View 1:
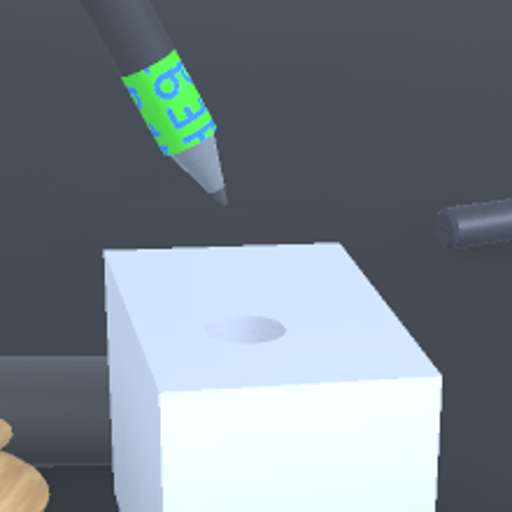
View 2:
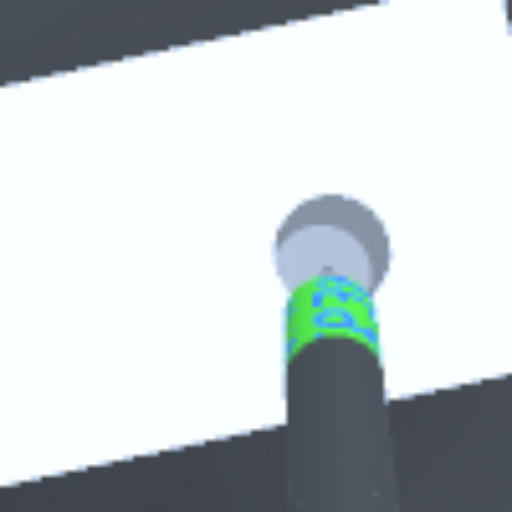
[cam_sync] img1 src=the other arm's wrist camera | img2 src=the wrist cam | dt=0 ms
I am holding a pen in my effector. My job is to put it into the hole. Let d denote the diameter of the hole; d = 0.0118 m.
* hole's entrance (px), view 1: (245, 329)
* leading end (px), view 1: (224, 204)
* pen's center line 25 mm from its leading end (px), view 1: (136, 42)
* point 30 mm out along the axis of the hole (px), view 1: (244, 125)
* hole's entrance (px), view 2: (332, 253)
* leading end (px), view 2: (326, 270)
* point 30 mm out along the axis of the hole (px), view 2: (343, 230)
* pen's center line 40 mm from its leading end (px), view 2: (341, 487)
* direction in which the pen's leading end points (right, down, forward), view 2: [0.00, -0.45, 0.89]
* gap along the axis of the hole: 18.3 mm
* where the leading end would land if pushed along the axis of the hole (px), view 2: (321, 281)
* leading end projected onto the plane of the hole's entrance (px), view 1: (226, 326)

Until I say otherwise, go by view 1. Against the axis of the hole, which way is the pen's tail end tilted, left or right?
left

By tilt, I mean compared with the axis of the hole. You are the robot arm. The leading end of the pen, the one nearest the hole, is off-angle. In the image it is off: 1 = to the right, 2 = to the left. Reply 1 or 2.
1

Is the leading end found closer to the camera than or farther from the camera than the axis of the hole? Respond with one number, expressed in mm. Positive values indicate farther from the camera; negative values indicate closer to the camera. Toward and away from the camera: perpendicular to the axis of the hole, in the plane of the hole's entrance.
1.2

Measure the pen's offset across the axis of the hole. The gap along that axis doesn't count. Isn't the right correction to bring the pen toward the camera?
Yes

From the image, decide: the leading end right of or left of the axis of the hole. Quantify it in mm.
left, 2.8 mm

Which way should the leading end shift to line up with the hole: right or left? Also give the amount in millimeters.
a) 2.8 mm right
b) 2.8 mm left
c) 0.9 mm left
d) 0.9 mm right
a
